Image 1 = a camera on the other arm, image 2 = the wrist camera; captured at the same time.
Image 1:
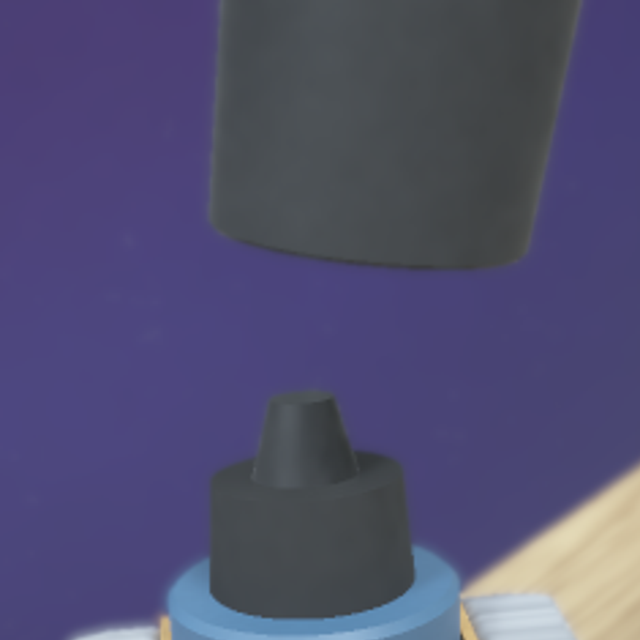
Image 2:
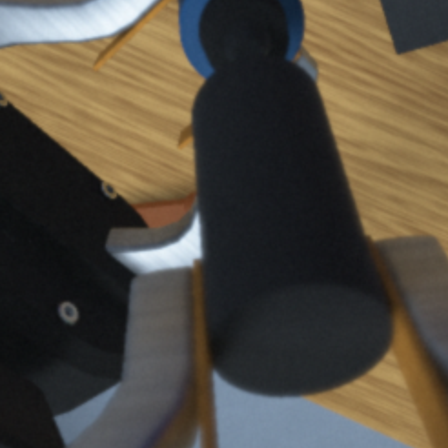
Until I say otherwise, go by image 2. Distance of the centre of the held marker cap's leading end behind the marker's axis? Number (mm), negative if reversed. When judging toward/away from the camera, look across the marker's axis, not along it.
5.1

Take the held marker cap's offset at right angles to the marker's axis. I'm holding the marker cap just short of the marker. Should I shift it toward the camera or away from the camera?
I should shift it toward the camera.

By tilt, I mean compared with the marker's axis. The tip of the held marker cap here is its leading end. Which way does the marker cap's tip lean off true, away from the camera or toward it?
Toward

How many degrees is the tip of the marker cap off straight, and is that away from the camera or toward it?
11°, toward the camera

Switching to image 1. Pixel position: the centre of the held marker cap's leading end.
[366, 237]

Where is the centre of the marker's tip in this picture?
[301, 396]

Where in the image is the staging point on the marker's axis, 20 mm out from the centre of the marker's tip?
[281, 42]

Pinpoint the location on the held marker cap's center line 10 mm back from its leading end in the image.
[392, 36]

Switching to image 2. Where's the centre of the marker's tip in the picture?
[250, 54]

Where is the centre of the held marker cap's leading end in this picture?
[256, 113]

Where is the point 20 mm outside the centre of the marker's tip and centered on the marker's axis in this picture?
[266, 105]

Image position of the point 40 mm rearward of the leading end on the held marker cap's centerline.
[300, 340]

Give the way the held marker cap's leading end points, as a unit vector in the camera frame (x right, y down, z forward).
[-0.07, -0.73, 0.68]

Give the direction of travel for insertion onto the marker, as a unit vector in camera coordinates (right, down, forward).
[-0.06, -0.58, 0.81]

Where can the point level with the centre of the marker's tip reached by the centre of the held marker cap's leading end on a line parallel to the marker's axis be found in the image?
[249, 89]

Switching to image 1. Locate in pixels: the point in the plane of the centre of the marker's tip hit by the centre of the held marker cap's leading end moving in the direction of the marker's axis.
[370, 401]
